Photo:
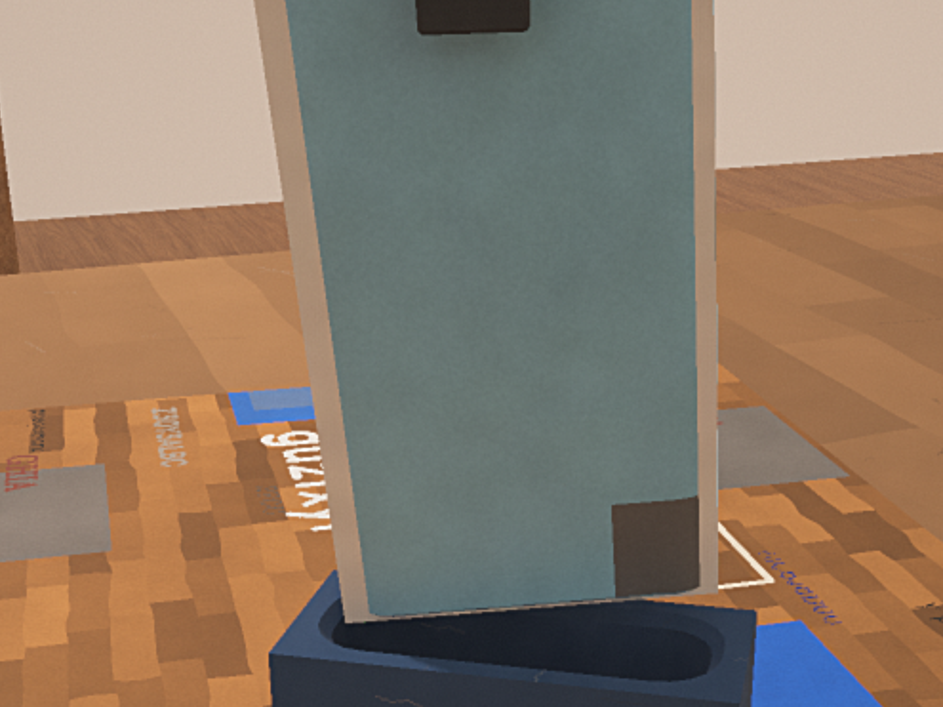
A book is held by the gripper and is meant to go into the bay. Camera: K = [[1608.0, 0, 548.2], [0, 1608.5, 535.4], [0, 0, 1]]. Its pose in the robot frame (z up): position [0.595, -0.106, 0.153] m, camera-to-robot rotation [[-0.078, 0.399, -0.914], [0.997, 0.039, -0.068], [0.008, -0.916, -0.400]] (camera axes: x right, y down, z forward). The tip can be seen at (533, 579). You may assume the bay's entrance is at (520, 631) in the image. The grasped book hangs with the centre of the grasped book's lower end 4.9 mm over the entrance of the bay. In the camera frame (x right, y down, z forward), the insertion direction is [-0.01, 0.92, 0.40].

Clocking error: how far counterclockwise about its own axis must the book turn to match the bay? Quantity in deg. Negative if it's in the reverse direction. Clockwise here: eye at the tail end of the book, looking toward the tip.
-15
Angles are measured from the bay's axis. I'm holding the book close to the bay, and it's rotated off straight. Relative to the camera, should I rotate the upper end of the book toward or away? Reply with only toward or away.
away
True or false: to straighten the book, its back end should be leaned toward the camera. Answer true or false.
false
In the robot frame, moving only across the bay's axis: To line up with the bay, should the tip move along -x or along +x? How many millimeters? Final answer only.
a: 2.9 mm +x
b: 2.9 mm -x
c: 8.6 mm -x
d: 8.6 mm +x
d
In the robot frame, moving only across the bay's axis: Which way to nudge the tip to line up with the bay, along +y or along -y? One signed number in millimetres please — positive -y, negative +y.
+1.3
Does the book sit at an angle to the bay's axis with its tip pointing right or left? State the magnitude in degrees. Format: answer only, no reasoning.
4° right
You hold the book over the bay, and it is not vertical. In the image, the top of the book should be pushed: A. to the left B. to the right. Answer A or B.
B
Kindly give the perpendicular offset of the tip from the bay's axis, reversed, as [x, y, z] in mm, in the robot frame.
[8.6, -1.3, 0.0]
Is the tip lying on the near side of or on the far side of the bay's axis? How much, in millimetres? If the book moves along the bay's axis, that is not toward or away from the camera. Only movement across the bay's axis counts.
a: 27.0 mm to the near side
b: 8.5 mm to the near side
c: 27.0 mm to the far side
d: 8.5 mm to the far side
d
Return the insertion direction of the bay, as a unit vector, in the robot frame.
[0.00, 0.00, -1.00]
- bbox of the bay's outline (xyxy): [331, 591, 710, 675]
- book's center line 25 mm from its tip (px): (522, 440)
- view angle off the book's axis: 58°
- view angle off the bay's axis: 63°
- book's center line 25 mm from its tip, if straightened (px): (533, 432)
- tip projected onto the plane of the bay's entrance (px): (532, 607)
